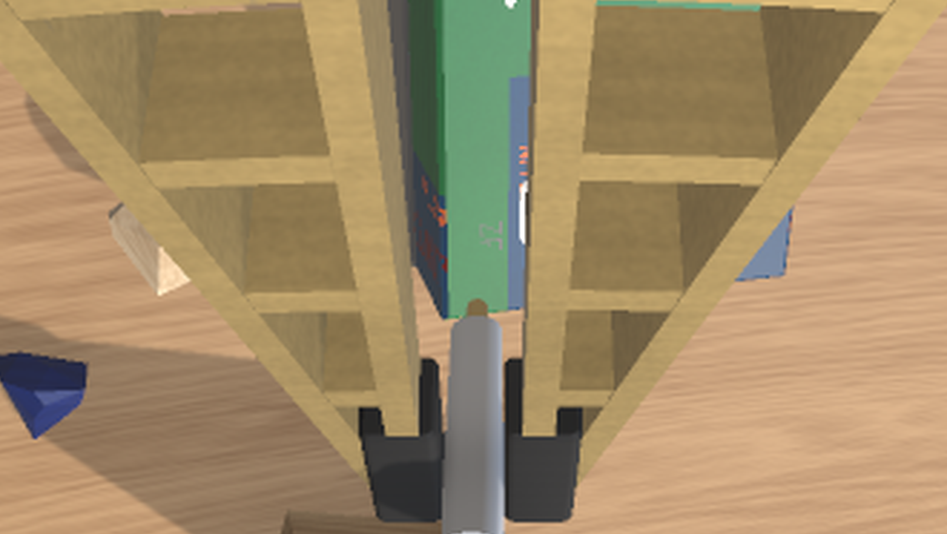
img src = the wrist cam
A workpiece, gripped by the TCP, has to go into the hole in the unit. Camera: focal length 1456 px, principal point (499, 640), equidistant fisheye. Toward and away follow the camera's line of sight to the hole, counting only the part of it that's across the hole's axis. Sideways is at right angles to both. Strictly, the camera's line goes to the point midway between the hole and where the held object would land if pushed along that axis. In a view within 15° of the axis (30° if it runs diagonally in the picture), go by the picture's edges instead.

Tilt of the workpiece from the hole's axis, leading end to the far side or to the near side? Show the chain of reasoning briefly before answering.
Leading end at (477, 327)
30 mm back along its center line: (474, 478)
If it were straight, that would be at (552, 474)
The difference has a component of 28.9 px to the near side
At about 7.42 px/mm, that's 28.9 / 7.42 = 3.9 mm
Its back end leans asin(3.9 / 30) = 7° that way, so its leading end points to the far side
Final answer: far side

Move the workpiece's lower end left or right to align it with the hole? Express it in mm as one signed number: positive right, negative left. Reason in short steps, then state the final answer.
Leading end at (477, 327), hole at (536, 211)
Gap along the axis ≈ 16.4 mm
Pushed straight in, it lands at (444, 263)
Its miss has a component of 105.8 px left
Scale that way ≈ 7.81 px/mm
Offset = 105.8 / 7.81 = 13.5 mm
Final answer: 13.5

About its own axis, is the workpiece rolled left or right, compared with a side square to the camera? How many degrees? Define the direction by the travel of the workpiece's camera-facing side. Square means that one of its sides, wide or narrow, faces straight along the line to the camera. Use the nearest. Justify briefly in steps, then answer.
Across its leading end, its midline runs from (467, 327) to (488, 327)
Square to the camera, that would run from (467, 327) to (488, 328)
So it's rolled about 2° left
Final answer: left, 2°

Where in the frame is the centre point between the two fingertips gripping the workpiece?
(474, 484)

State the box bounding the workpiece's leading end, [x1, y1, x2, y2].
[466, 298, 488, 356]

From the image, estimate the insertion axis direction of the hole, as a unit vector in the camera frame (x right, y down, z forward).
[-0.27, -0.67, 0.69]

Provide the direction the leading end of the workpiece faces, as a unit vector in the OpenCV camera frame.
[0.00, -0.68, 0.73]

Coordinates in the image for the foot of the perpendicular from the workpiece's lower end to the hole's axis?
(576, 271)
